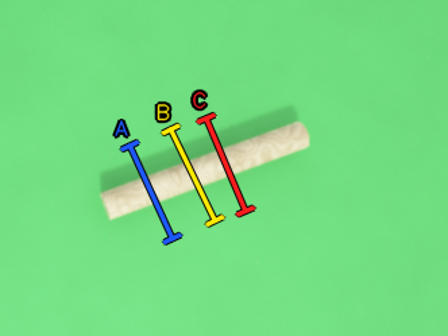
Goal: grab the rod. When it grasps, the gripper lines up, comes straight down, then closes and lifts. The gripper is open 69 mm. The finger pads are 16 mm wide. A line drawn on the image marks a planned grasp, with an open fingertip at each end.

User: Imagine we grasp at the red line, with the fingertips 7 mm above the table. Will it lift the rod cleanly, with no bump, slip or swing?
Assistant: Yes.
